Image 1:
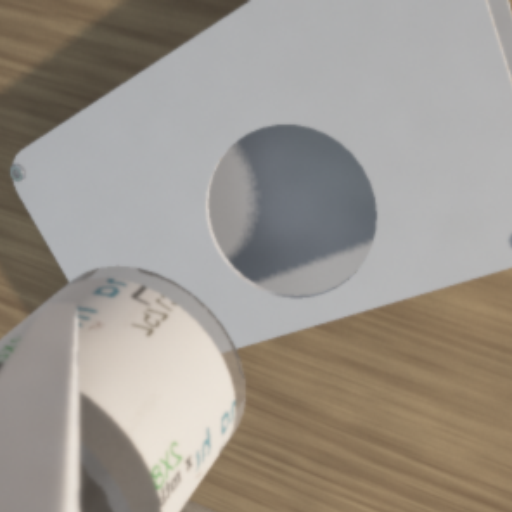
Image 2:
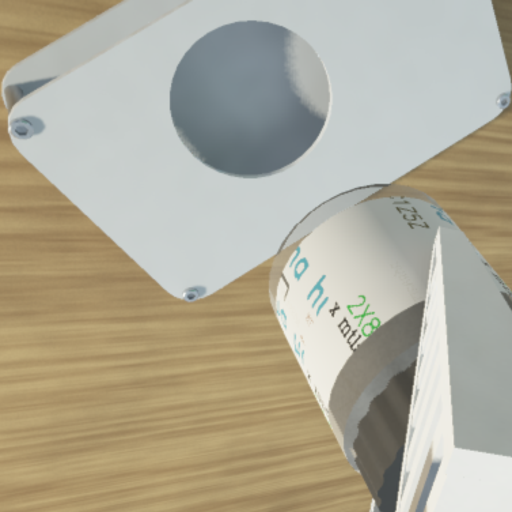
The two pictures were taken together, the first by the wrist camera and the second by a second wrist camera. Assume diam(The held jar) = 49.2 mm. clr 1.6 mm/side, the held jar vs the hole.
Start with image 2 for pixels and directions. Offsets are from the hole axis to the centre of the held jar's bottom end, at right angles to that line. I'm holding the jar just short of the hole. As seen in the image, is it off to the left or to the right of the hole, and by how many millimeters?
To the right, 1.1 mm
